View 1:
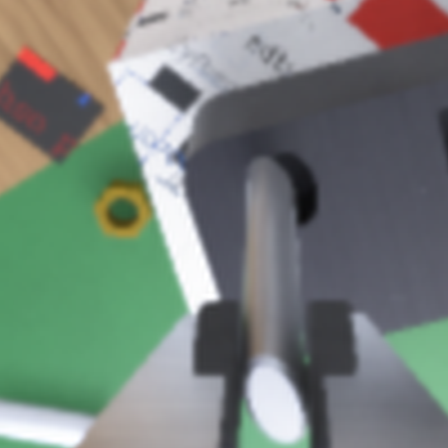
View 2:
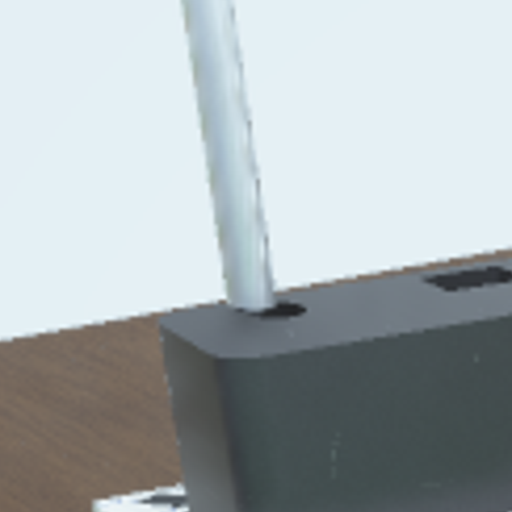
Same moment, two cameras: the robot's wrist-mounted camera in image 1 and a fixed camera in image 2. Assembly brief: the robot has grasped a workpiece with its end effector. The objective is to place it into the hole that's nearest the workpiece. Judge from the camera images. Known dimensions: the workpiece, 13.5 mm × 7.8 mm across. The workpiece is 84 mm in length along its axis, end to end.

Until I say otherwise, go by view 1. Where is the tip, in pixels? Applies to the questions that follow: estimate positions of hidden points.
(270, 188)
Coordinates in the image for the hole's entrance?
(292, 190)
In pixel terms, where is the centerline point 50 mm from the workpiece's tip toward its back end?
(273, 295)
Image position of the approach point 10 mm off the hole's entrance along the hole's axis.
(293, 207)
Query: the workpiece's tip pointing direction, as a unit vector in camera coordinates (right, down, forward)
[-0.01, -0.46, 0.89]
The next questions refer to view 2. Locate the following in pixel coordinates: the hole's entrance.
(276, 310)
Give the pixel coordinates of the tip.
(252, 307)
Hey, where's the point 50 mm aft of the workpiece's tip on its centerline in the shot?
(210, 22)
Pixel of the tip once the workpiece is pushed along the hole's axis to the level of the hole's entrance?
(253, 311)
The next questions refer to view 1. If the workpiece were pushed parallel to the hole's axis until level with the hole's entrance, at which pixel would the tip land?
(270, 186)
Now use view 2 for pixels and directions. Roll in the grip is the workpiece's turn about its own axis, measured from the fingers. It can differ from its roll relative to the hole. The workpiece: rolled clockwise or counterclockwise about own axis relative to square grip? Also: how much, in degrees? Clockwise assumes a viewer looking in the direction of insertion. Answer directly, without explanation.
Counterclockwise, 20°
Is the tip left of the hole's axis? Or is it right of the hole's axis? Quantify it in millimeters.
Left, 4 mm
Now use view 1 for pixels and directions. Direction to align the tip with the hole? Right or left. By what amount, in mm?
Right, 4 mm
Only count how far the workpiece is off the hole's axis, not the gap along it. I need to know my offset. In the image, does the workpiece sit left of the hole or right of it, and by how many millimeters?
Left of it, 4 mm
